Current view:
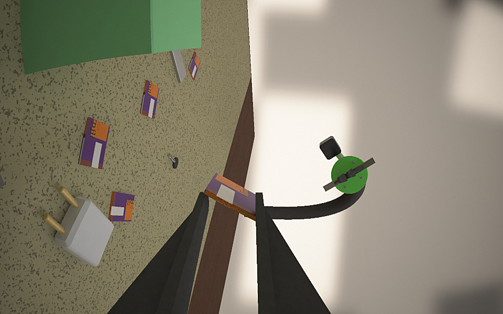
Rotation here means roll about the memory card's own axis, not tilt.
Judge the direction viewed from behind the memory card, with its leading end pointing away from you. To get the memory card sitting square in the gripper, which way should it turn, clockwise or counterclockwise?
Counterclockwise

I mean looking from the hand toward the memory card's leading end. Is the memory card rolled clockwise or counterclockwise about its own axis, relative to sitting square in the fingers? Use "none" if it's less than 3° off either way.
Clockwise

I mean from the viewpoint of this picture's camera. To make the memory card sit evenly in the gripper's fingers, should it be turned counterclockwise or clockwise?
Counterclockwise

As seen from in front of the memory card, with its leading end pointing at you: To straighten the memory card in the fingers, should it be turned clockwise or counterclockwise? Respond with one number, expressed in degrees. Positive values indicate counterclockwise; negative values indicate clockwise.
-29.5
